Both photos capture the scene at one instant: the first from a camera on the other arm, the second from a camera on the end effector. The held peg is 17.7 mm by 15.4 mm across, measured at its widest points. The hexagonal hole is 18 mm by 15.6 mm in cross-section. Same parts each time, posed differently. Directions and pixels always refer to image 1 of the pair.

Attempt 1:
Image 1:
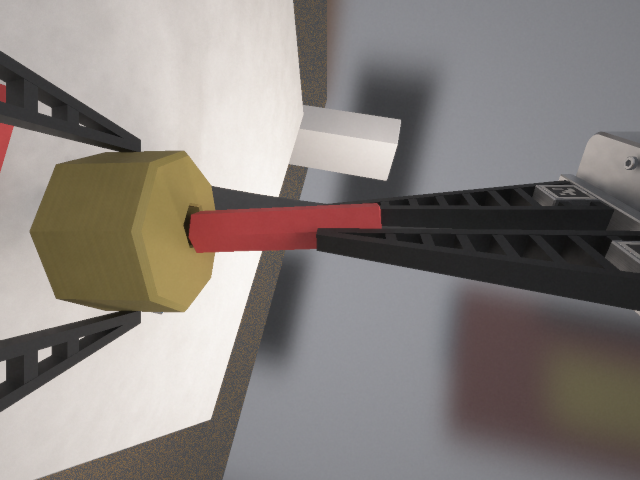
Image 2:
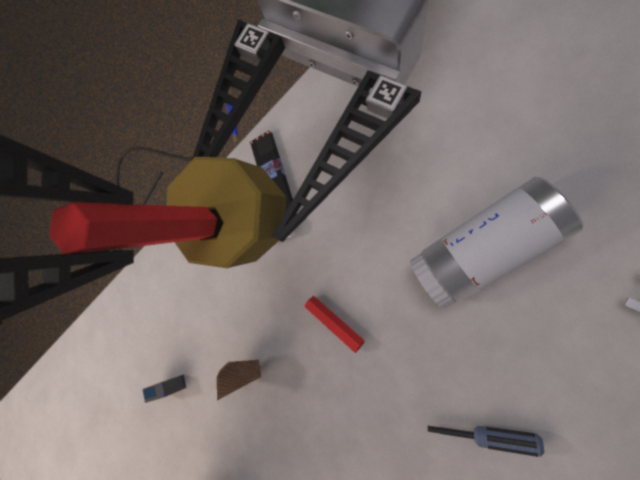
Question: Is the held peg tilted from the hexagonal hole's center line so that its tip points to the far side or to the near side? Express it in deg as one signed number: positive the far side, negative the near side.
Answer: -0.4
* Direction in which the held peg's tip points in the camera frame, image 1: [-1.00, 0.04, 0.09]

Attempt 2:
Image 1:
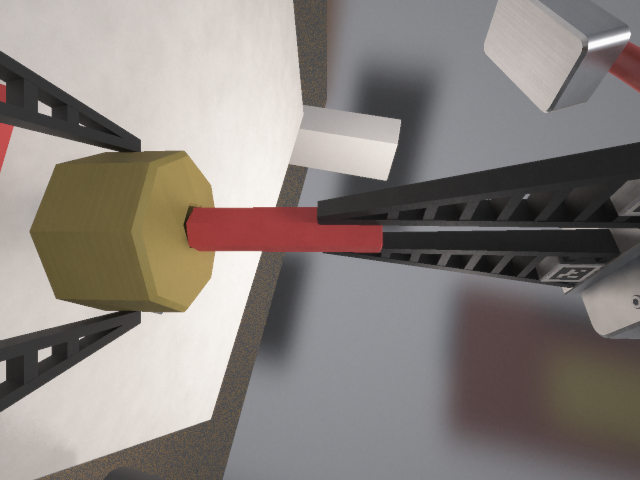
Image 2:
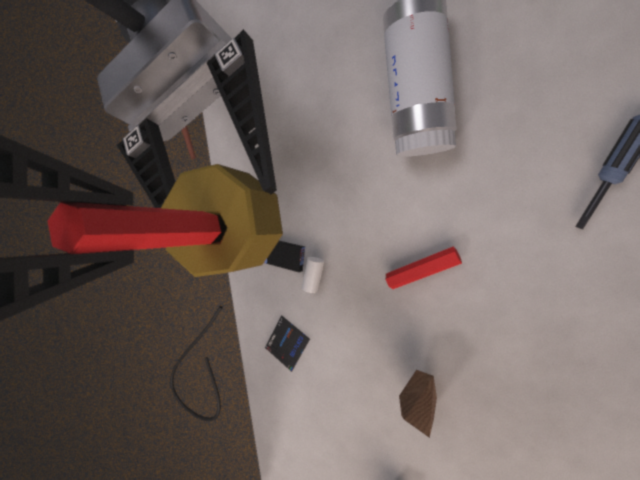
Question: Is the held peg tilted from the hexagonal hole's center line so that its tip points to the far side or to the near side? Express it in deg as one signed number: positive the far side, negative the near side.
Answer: 0.0
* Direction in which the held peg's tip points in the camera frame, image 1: [-1.00, 0.00, 0.09]

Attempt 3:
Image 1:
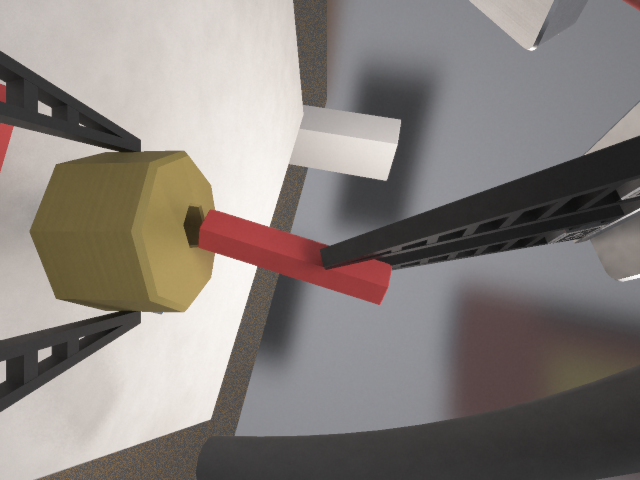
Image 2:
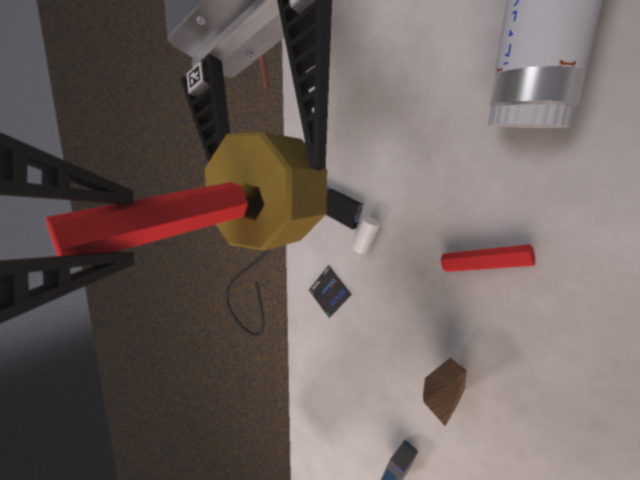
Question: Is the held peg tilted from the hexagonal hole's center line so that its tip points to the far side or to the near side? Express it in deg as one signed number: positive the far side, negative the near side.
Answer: -3.2
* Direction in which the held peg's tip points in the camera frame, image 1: [-0.95, -0.30, 0.03]

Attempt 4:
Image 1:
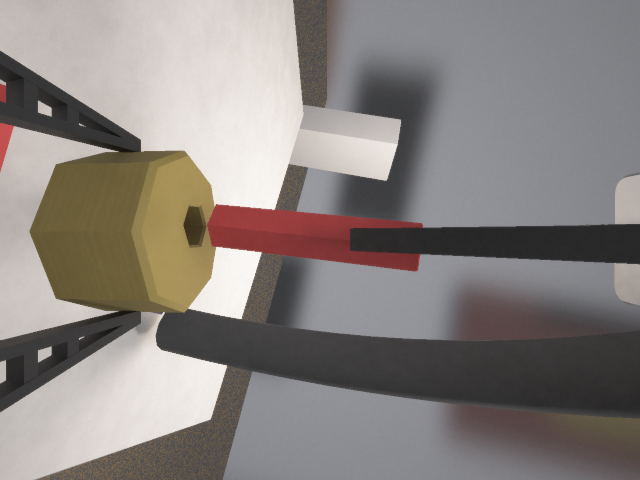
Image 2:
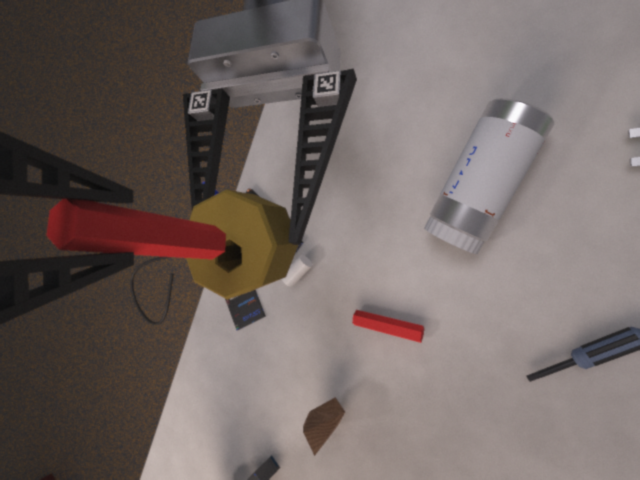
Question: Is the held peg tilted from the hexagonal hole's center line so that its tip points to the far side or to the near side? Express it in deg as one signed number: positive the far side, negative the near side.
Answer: 7.6
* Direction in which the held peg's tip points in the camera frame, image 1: [-0.97, -0.10, 0.22]
